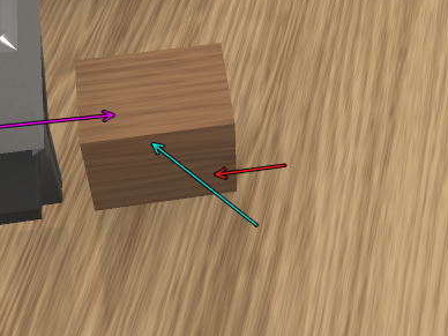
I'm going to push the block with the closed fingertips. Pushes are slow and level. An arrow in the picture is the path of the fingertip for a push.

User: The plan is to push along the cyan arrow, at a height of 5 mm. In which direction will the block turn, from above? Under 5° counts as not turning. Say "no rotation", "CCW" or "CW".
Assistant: CCW
